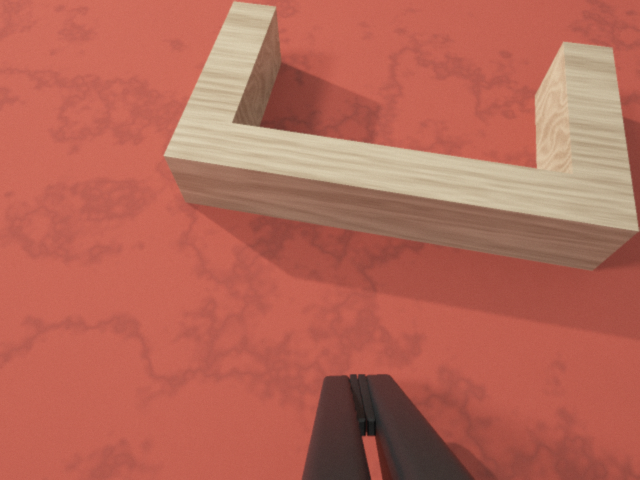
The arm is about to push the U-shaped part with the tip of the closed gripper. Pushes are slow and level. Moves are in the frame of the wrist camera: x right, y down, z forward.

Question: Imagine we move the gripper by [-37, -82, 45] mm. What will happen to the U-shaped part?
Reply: It slides, and turns clockwise by about 20° (seen from above).

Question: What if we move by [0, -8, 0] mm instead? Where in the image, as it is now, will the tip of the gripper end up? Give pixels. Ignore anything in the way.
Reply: [357, 352]

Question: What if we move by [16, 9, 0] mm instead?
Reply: [414, 414]

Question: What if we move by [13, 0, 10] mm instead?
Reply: [399, 369]
